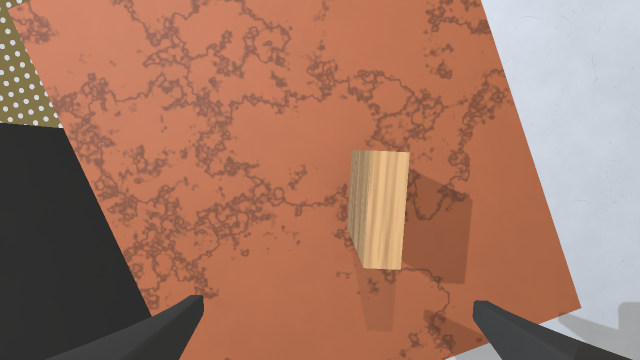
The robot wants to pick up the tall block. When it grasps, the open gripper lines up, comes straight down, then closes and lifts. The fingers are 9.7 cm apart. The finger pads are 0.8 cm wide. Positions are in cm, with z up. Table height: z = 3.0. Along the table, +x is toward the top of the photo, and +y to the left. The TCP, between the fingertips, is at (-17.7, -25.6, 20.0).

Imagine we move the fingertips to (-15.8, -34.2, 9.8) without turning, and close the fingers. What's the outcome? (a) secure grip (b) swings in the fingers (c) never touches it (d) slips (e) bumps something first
e

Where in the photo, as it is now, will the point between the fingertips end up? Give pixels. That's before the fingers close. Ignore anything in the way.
(454, 205)
